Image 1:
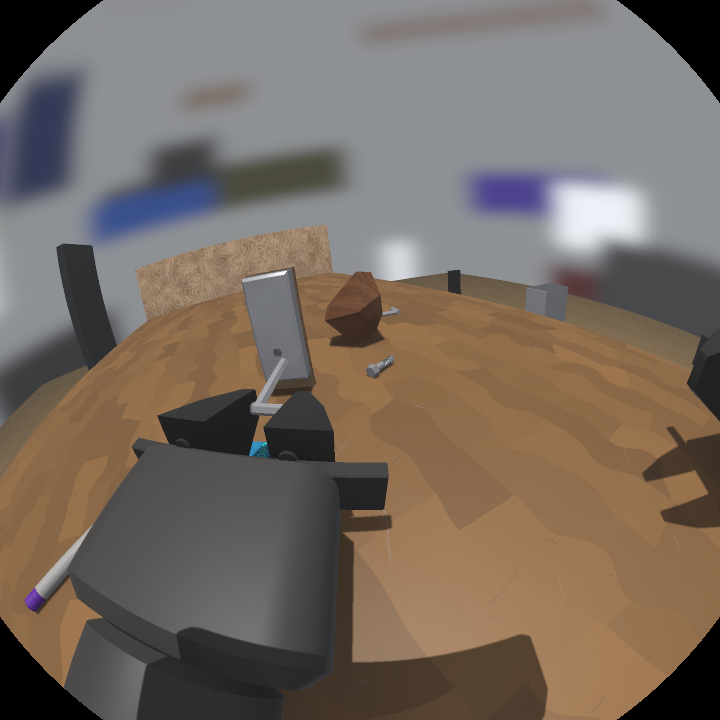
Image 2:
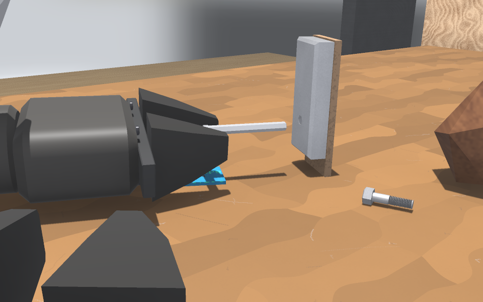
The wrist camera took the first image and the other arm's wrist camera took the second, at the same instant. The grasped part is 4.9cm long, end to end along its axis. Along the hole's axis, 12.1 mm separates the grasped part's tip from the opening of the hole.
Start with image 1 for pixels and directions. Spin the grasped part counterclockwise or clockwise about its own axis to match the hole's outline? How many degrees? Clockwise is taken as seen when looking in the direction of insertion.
Unclear from this view: probably between 16.0° clockwise and 13.0° counterclockwise. A closer look or another angle would help.
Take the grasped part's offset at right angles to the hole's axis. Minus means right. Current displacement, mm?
-7.3 mm
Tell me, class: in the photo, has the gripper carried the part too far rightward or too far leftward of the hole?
It has carried it too far rightward.
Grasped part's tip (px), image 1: (284, 361)
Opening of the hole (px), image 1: (277, 352)
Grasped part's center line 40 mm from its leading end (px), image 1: (262, 400)
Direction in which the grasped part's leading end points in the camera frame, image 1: [0.01, -0.42, 0.91]
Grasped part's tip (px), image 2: (285, 126)
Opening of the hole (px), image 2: (300, 120)
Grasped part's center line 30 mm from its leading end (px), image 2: (235, 128)
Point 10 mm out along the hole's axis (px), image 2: (284, 120)
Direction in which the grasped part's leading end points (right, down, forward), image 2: [0.96, -0.07, 0.27]
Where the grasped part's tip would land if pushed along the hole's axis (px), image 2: (304, 124)
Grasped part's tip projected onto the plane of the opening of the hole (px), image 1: (289, 353)
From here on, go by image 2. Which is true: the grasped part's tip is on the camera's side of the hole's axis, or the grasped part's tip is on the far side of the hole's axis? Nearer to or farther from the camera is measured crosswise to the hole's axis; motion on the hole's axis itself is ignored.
Camera's side
